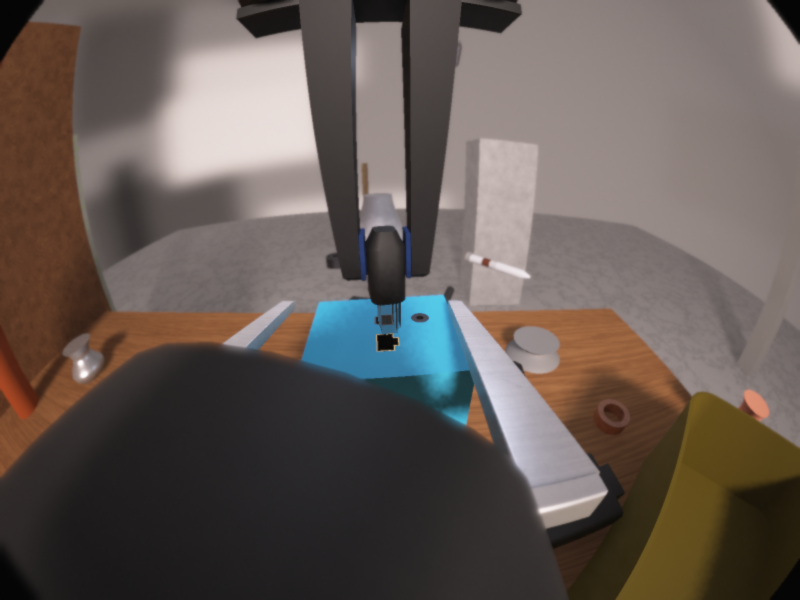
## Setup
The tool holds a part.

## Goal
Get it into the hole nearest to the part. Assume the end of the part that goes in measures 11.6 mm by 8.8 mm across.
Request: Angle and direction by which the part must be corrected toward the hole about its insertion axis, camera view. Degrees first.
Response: 8° clockwise
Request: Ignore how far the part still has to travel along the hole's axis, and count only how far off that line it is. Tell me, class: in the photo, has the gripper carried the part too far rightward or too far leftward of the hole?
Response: It has carried it too far rightward.
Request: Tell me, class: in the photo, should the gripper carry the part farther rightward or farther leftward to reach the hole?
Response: It should carry it farther leftward.
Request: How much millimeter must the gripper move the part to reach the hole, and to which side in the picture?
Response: 1.4 mm to the left
